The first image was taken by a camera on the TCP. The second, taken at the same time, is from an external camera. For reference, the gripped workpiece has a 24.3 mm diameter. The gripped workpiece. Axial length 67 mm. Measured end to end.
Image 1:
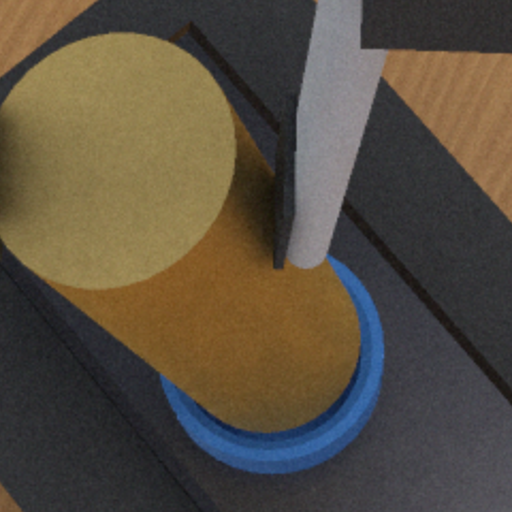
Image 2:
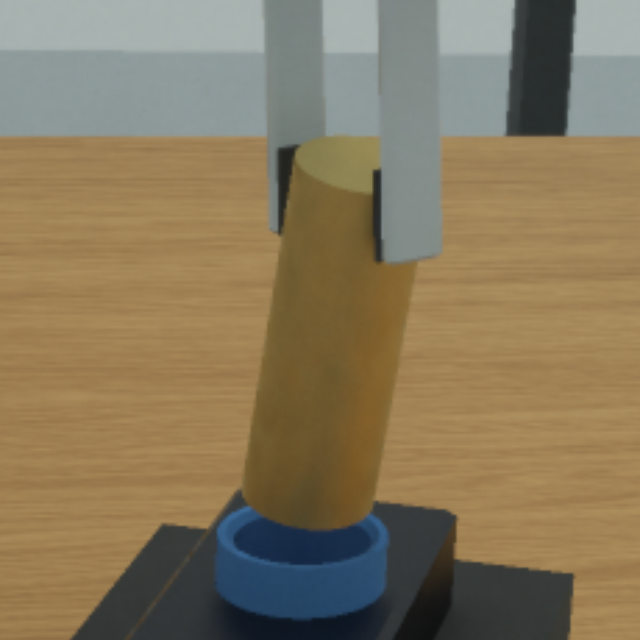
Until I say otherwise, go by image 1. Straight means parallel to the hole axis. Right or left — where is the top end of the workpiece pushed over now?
It is pushed over to the left.
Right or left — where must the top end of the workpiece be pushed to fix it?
It must be pushed to the right.
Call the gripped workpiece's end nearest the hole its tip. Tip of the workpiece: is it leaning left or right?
Right.
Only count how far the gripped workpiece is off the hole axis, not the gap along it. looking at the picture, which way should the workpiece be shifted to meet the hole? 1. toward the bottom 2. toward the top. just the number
2
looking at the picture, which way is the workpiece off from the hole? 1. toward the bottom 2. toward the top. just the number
1
